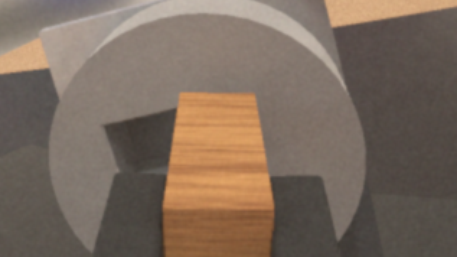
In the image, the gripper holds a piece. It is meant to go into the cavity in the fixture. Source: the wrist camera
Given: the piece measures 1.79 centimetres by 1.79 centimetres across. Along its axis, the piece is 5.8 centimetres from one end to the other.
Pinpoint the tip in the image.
[216, 126]
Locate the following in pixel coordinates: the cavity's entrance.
[150, 153]
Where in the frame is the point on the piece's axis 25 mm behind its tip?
[217, 170]
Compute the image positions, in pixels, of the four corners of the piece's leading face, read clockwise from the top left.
[180, 91], [254, 92], [252, 160], [180, 159]
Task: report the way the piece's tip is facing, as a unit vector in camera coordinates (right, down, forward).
[0.00, -0.14, 0.99]
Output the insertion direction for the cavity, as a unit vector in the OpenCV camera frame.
[0.05, -0.12, 0.99]
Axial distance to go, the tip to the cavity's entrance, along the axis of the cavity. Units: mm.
8.3 mm
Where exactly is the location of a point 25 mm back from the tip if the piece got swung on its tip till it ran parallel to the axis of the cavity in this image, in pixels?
[211, 168]
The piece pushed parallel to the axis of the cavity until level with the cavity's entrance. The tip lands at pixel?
[218, 115]
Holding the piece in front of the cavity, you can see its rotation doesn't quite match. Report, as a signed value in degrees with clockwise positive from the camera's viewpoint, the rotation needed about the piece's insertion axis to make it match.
-16 degrees
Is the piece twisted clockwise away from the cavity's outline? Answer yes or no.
Yes
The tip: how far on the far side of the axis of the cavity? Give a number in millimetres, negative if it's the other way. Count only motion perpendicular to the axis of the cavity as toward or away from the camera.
-15.1
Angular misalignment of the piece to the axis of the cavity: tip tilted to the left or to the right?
left
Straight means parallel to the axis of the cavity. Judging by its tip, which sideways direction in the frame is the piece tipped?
Left
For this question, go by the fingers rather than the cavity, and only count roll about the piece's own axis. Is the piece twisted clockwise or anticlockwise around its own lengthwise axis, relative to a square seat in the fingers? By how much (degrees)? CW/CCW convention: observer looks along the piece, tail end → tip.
0 degrees
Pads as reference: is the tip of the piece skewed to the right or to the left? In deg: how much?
left, 1 degree
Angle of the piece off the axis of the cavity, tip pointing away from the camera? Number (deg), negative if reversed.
-1
